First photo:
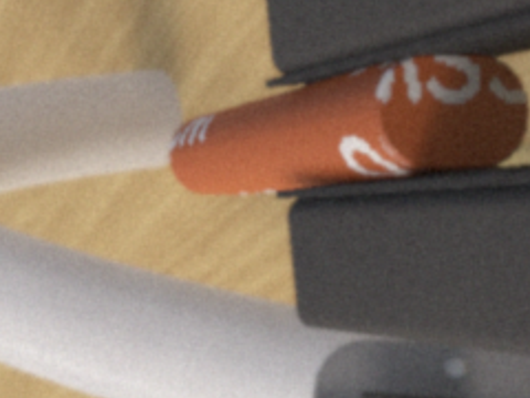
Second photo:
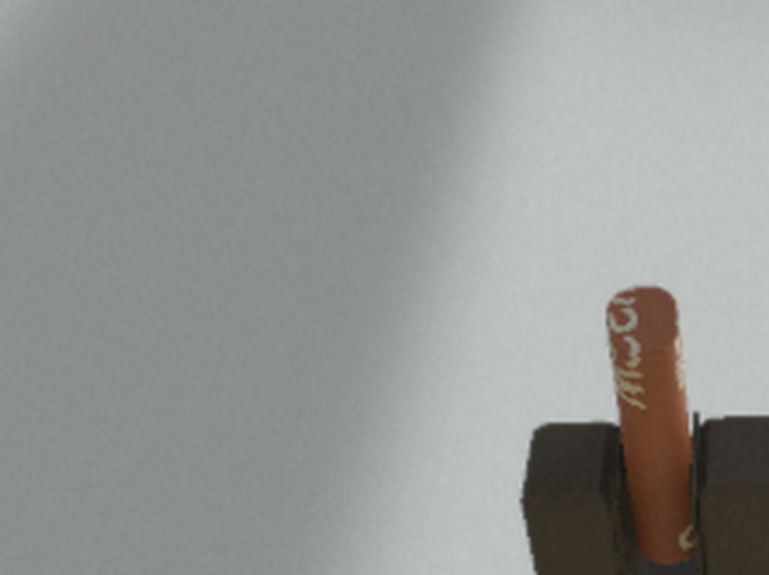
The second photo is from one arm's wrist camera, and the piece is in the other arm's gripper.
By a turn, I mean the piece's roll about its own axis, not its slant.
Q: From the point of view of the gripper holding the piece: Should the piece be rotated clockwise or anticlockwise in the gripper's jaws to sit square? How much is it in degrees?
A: Anticlockwise, 5.4 degrees
